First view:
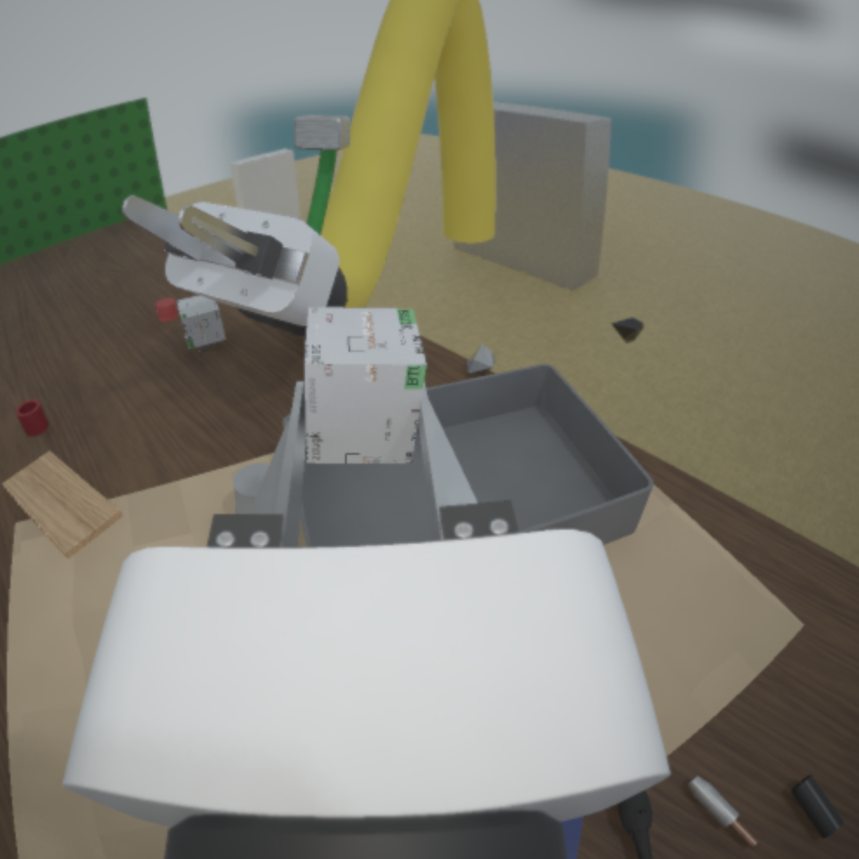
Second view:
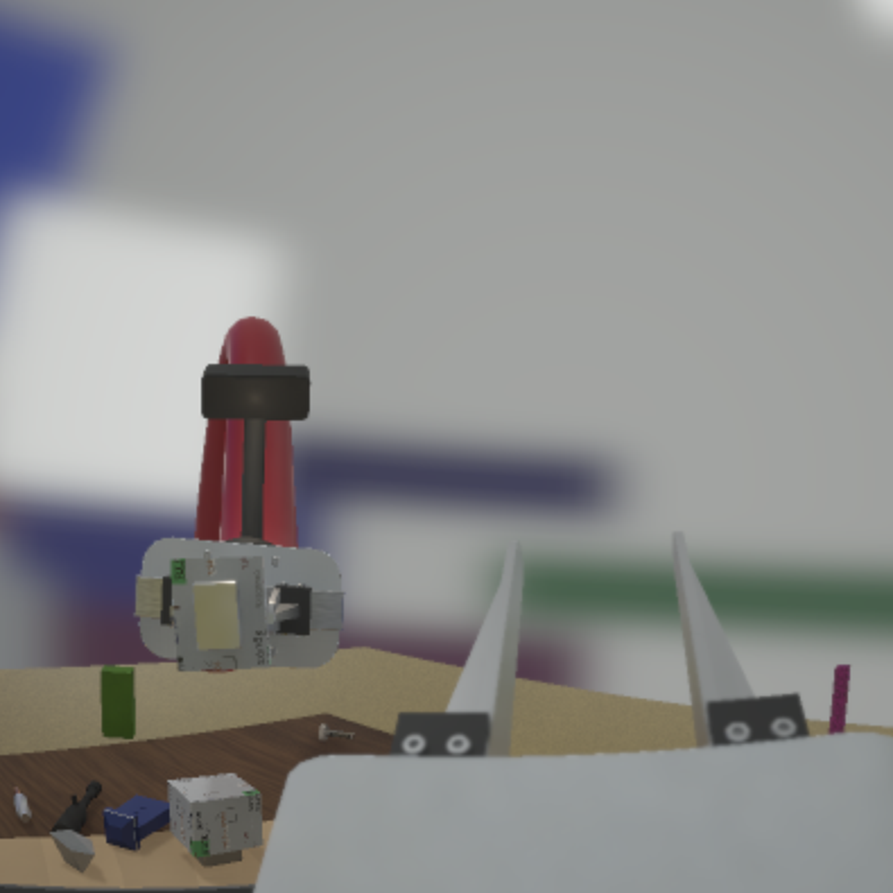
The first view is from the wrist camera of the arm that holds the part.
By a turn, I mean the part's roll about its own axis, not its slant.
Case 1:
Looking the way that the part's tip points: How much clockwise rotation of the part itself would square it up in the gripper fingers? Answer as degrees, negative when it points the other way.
-6

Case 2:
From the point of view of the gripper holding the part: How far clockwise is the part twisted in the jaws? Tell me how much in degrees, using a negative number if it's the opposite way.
6

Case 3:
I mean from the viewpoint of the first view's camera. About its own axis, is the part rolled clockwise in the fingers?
Yes
